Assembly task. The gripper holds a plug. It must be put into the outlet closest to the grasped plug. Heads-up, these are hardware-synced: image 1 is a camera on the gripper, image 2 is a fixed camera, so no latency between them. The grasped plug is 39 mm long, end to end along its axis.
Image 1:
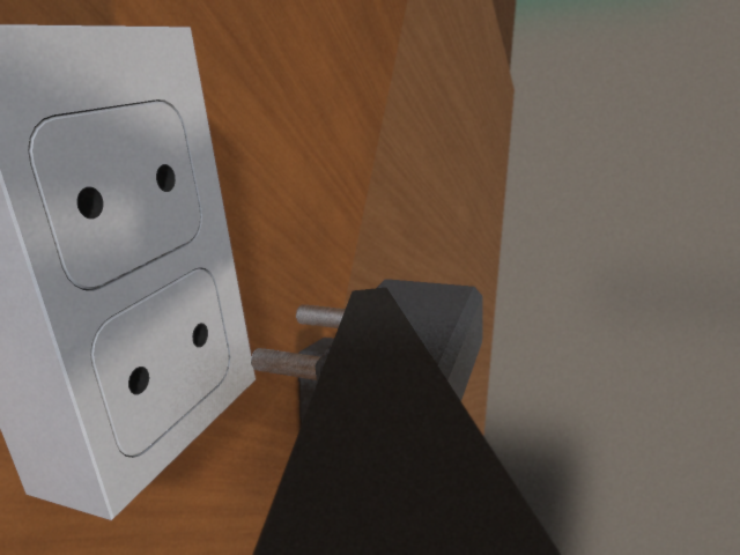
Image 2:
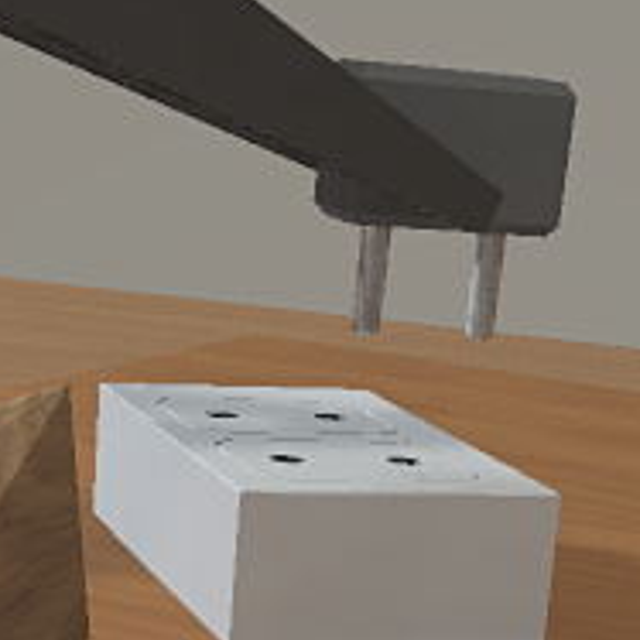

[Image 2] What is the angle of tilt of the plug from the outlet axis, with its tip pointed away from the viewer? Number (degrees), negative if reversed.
1.1
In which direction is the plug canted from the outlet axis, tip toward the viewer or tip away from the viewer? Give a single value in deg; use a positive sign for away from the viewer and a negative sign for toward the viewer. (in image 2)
1.1
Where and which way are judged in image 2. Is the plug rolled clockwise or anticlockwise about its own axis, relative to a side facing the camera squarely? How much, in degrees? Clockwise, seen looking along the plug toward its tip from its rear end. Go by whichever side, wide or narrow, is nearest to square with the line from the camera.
Anticlockwise, 24.6°
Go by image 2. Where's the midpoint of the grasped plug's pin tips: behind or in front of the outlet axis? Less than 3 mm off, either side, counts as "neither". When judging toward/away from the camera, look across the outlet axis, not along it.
Behind
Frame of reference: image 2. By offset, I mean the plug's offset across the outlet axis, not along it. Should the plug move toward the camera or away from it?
toward
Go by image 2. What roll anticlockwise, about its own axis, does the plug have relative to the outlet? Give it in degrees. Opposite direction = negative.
2.2
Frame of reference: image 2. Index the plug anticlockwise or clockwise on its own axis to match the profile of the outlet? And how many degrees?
Clockwise, 2.2°
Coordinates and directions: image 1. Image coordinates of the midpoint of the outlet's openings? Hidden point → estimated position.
[171, 356]
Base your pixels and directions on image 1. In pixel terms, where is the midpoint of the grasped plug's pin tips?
[279, 334]
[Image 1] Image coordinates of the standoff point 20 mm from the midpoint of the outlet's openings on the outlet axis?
[254, 368]
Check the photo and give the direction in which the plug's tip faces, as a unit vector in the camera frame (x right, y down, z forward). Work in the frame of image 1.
[-0.93, -0.08, 0.37]
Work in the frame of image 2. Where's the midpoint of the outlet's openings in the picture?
[345, 460]
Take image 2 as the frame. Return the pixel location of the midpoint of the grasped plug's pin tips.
[422, 335]
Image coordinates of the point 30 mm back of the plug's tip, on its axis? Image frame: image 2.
[446, 134]
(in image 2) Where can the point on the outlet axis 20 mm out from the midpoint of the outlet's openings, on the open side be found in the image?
[356, 329]
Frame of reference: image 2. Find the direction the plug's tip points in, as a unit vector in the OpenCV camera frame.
[-0.11, 0.95, 0.31]
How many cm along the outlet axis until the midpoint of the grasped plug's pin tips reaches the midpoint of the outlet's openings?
1.92 cm
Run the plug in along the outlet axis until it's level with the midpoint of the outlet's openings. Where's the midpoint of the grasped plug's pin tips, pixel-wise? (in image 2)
[410, 459]
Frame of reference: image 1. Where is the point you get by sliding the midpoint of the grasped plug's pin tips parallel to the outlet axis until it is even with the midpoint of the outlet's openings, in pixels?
[204, 326]
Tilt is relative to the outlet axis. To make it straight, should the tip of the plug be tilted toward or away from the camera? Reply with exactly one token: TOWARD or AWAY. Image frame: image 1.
AWAY
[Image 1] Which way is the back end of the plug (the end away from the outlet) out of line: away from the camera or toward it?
Away from the camera
